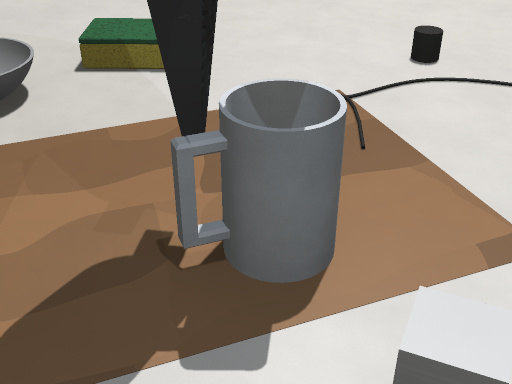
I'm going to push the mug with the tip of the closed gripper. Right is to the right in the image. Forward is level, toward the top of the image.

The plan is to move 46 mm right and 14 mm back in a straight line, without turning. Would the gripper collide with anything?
Yes.
